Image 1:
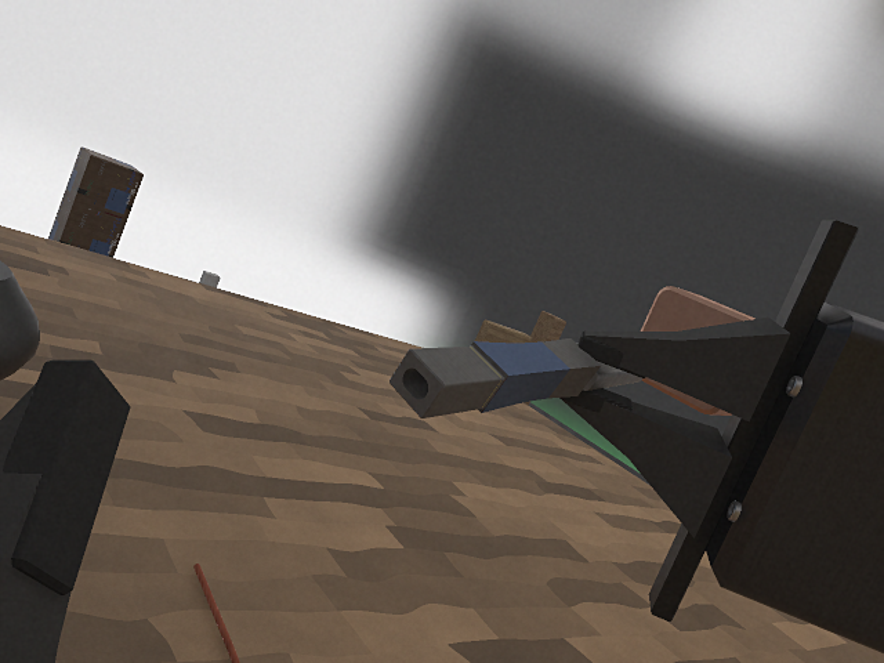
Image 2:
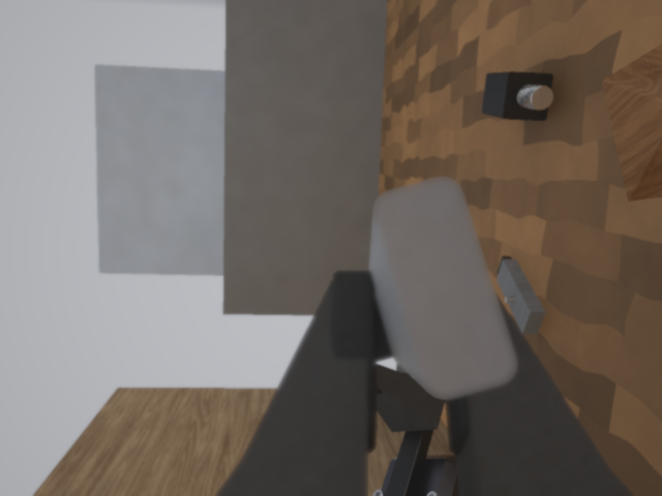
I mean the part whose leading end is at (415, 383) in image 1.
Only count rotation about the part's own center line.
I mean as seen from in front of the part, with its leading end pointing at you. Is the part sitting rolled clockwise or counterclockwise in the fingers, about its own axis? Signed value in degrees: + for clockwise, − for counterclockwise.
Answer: 16

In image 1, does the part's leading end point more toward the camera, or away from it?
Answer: toward
